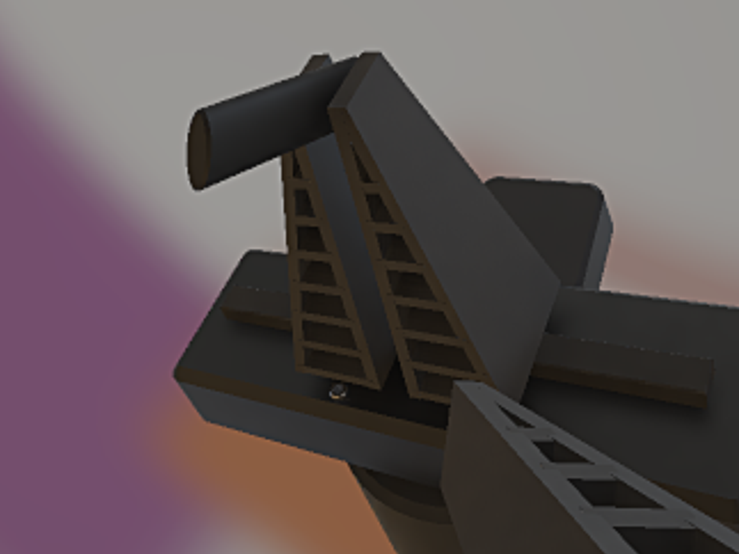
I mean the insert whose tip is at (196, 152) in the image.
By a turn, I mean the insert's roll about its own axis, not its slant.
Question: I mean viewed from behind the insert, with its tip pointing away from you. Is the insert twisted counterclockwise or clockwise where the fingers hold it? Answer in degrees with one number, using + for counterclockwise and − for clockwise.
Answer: +16
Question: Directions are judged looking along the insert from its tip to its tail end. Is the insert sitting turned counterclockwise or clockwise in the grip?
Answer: clockwise
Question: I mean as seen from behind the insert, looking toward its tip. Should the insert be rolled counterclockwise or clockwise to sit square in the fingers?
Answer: clockwise
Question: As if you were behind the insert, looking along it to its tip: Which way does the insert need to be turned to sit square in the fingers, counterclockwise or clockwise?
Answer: clockwise
